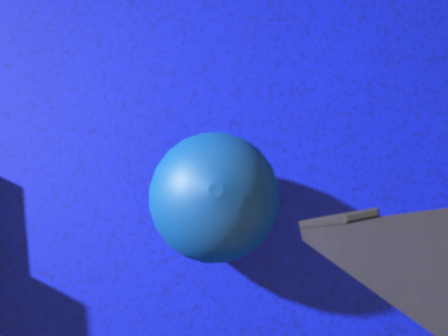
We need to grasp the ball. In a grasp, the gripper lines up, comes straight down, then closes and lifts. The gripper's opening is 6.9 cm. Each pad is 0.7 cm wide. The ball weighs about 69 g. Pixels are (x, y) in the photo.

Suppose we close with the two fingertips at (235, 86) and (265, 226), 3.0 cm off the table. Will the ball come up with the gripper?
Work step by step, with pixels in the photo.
Way in: a finger hits the ball at (264, 227).
Answer: No
